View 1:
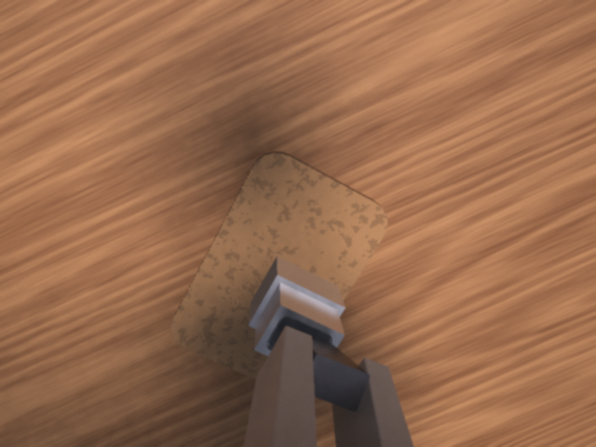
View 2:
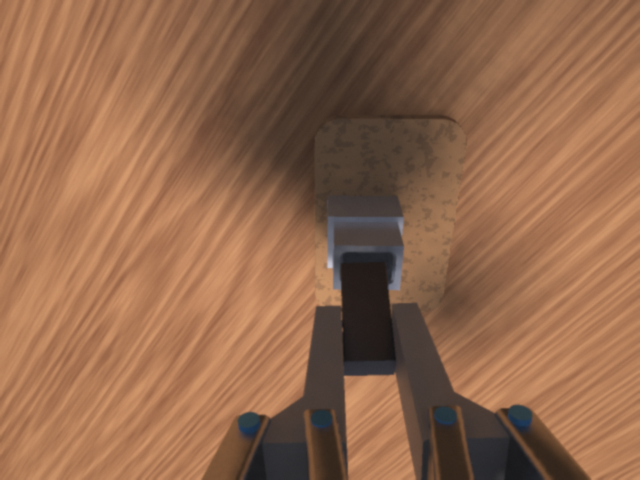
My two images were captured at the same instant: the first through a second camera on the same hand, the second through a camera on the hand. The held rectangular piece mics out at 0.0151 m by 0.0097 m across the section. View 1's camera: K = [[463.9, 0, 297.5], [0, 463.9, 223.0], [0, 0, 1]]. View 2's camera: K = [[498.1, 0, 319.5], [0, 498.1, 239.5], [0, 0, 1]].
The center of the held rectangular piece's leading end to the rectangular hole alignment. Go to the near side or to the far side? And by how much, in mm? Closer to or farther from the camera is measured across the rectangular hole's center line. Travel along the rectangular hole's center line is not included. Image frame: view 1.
Near side, 1 mm
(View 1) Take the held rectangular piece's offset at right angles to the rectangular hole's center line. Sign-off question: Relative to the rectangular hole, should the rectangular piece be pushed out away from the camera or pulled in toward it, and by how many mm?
In toward the camera, 1 mm
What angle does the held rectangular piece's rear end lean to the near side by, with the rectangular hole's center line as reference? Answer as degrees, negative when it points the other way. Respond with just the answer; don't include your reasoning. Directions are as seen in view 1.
17
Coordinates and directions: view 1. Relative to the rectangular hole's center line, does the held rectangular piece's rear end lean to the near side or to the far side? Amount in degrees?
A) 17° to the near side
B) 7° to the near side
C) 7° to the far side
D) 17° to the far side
A
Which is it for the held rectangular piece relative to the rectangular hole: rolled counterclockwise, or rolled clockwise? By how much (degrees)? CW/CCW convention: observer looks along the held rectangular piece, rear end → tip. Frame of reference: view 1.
Counterclockwise, 3°
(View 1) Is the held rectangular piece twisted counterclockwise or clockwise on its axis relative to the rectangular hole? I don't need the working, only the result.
Counterclockwise
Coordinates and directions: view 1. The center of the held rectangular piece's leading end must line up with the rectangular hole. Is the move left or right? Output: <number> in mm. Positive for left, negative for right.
1
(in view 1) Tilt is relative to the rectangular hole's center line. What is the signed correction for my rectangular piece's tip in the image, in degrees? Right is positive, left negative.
11°
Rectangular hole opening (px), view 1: [299, 342]
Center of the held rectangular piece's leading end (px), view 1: [304, 348]
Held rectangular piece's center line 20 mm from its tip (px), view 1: [320, 365]
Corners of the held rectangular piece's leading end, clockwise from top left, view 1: [288, 325], [331, 342], [319, 371], [276, 354]
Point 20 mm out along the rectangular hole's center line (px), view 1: [303, 381]
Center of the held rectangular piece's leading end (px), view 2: [362, 271]
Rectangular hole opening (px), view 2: [367, 268]
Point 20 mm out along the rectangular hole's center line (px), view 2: [372, 304]
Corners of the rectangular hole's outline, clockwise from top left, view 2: [342, 253], [394, 253], [391, 282], [341, 282]
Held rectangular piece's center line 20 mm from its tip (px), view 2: [366, 322]
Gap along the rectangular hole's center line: 2 mm
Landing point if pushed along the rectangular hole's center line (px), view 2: [362, 268]
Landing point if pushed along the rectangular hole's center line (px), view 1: [304, 345]
